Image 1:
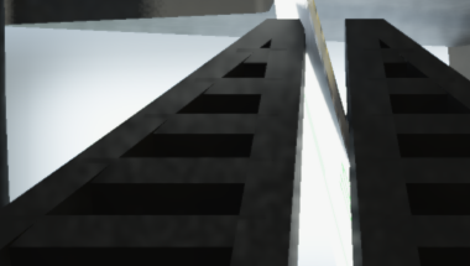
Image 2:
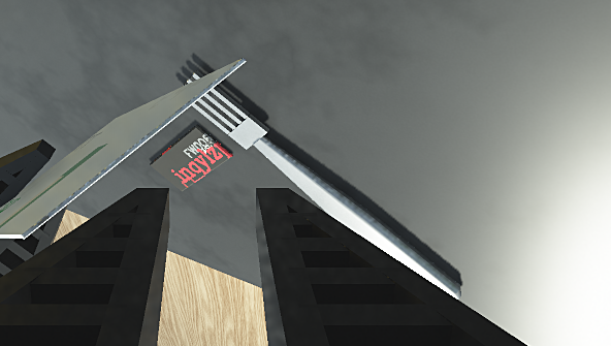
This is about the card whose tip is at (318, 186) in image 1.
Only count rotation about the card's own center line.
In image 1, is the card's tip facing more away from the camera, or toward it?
Away

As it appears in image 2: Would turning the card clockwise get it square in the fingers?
No

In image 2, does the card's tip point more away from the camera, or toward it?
Toward

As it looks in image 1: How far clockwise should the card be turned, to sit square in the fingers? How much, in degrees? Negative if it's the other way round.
15
